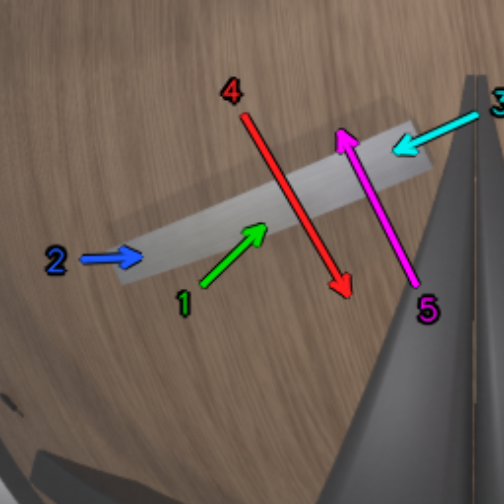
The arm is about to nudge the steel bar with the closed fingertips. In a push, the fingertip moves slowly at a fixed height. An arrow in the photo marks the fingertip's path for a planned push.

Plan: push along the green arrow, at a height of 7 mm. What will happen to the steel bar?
It slides along with almost no turn.
